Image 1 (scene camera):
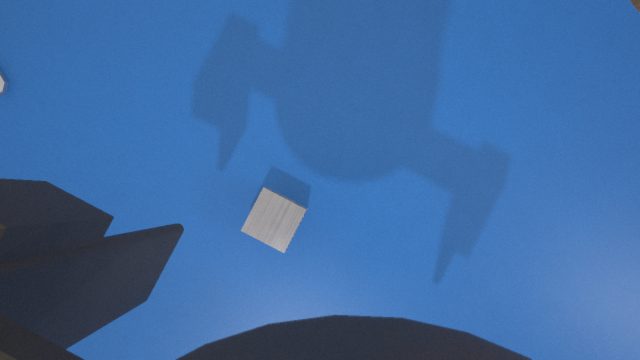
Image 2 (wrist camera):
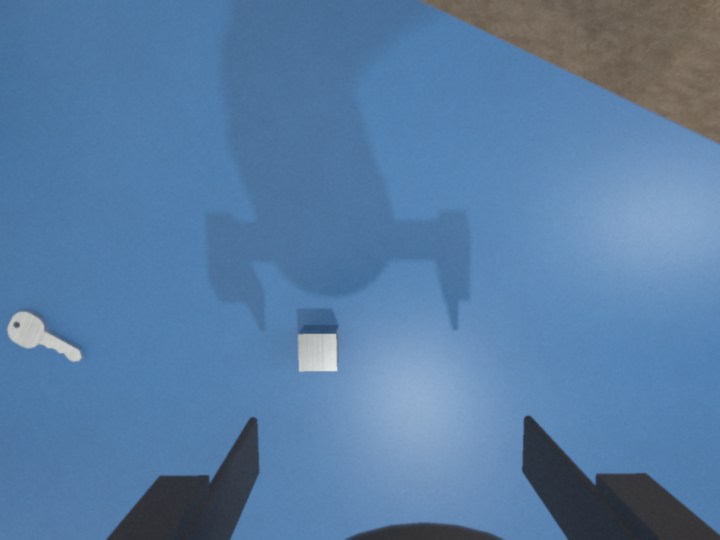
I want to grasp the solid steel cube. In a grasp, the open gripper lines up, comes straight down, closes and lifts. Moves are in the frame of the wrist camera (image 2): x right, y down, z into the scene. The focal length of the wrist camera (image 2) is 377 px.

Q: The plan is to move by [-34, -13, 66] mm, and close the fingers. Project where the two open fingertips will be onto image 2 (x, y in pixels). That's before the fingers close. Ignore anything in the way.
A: [229, 367] and [410, 365]

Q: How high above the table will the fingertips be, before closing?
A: 10 mm

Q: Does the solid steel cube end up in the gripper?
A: Yes.

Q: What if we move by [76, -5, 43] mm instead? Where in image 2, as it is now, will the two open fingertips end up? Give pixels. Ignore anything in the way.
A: [432, 394] and [635, 393]

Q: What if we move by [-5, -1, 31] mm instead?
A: [266, 411] and [482, 410]

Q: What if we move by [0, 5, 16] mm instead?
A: [269, 440] and [505, 439]

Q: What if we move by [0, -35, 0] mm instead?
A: [259, 354] and [521, 352]
